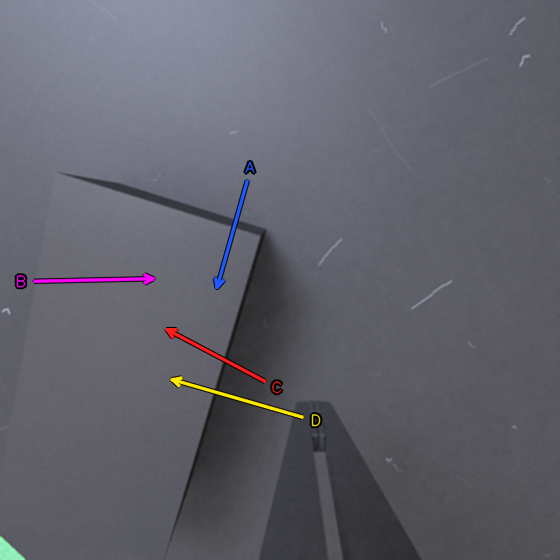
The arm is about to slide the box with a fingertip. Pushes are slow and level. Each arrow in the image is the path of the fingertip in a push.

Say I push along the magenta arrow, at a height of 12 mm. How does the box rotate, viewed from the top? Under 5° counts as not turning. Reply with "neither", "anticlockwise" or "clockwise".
clockwise
